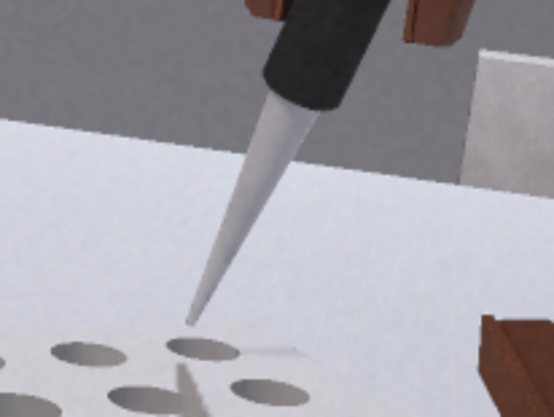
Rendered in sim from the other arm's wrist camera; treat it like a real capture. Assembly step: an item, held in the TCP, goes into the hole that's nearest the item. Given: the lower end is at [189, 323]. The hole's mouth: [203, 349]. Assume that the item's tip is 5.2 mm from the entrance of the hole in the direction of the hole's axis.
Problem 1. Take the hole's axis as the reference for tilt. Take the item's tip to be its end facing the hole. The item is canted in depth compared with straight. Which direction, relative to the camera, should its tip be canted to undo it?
Toward the camera

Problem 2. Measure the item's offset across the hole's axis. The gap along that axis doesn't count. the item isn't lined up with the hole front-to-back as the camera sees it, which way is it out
forward, toward the camera

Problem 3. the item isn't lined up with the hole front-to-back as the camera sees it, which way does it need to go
back, away from the camera
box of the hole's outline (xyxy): [165, 337, 240, 361]
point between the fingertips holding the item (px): [348, 30]
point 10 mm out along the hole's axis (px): [210, 291]
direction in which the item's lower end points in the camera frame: [-0.36, 0.84, 0.40]
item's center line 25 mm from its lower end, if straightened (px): [208, 174]
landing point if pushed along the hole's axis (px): [186, 354]
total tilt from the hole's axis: 20 deg
